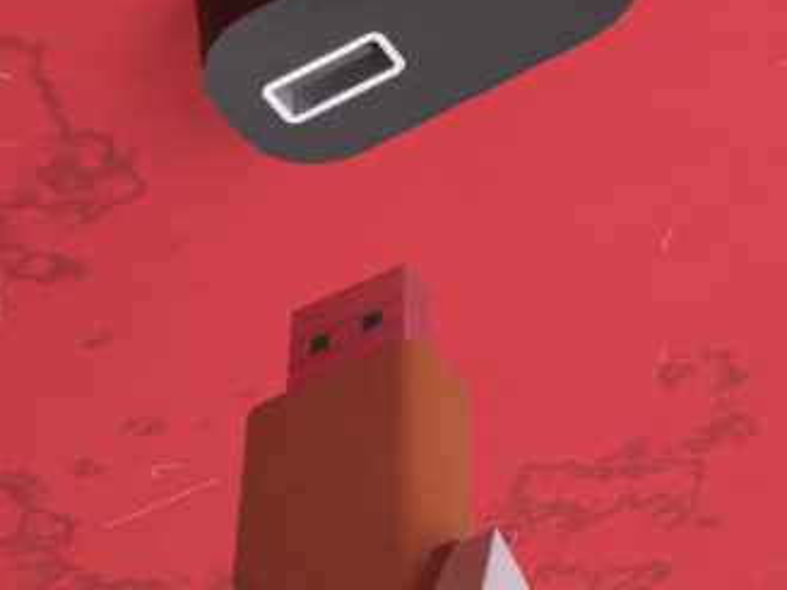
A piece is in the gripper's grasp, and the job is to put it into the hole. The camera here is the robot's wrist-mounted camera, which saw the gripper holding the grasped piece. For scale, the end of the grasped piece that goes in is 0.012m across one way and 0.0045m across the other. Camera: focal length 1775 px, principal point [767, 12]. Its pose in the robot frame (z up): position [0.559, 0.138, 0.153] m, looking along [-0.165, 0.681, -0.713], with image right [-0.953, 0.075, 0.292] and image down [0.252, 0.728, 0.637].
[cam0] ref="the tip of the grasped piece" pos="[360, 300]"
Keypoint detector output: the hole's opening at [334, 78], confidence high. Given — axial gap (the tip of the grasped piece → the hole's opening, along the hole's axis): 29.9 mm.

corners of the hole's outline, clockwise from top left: [270, 90], [375, 37], [397, 65], [294, 117]
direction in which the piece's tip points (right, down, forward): [-0.16, -0.61, 0.78]
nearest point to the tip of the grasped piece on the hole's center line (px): [372, 294]
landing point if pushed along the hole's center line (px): [323, 83]
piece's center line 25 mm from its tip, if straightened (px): [399, 530]

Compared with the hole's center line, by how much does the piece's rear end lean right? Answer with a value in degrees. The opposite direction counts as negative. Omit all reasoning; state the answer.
-8

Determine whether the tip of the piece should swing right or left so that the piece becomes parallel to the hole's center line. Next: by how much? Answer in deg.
left, 8°

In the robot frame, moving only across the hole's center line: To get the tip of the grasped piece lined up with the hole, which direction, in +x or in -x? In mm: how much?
-x, 1 mm

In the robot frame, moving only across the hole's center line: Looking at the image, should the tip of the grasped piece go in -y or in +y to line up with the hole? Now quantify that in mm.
0 mm

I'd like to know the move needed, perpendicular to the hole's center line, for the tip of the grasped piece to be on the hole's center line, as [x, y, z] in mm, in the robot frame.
[-1.2, -0.4, 0.0]

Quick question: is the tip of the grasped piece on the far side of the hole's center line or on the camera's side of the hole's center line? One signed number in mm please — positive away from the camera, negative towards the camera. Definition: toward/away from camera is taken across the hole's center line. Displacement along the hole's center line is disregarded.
1

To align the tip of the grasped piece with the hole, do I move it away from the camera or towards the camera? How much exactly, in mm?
towards, 1 mm

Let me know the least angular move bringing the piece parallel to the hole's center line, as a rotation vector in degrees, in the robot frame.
[-4, -7, 0]

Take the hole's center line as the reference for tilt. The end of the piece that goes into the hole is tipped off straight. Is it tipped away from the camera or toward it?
away

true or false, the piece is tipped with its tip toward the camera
false

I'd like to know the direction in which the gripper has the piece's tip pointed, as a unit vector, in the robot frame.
[-0.13, 0.08, -0.99]

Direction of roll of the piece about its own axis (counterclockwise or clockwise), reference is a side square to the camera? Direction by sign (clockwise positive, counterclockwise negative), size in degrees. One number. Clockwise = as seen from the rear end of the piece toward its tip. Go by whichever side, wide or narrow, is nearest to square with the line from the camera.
-32
